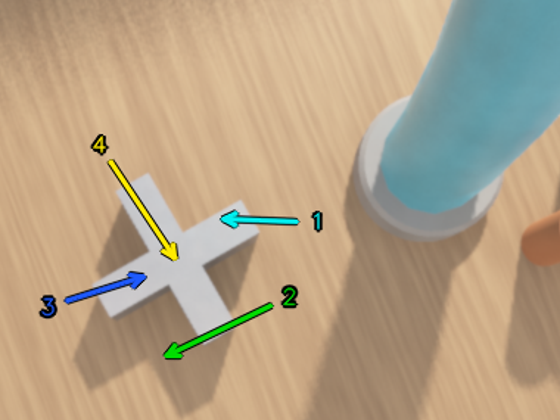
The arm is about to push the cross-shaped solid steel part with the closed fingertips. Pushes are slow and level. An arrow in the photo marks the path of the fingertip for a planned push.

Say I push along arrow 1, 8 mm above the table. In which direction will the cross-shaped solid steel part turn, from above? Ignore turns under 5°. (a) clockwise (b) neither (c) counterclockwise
c
